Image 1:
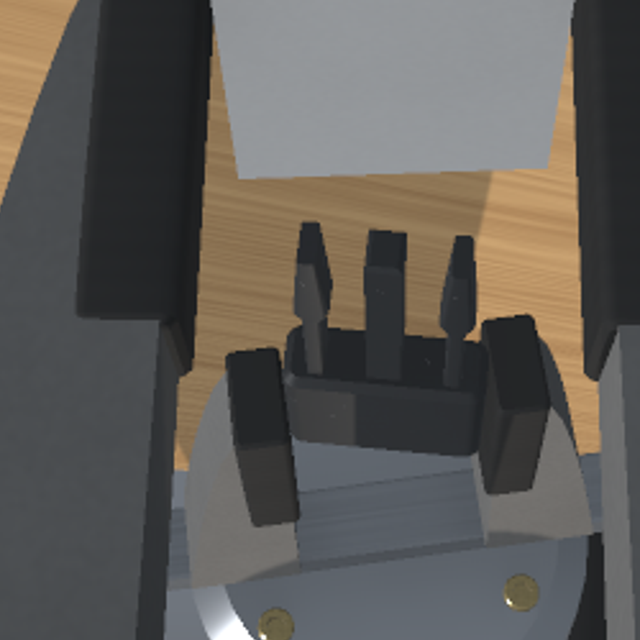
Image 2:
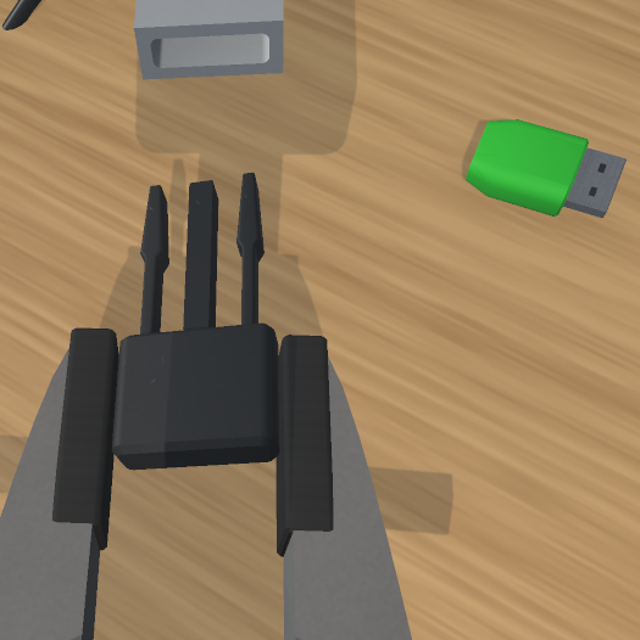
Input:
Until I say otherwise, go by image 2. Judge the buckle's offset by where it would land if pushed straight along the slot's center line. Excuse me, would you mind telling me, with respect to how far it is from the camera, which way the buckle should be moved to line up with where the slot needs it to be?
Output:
Nearer the camera
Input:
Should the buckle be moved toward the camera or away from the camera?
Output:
toward the camera
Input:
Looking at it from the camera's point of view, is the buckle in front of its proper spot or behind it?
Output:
behind
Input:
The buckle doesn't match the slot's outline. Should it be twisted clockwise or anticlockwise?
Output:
clockwise
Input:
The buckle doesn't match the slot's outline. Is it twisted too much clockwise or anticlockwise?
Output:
anticlockwise
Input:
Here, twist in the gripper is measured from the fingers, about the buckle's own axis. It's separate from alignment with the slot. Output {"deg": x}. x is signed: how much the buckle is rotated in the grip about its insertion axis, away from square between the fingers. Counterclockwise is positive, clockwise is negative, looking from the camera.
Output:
{"deg": 13.7}
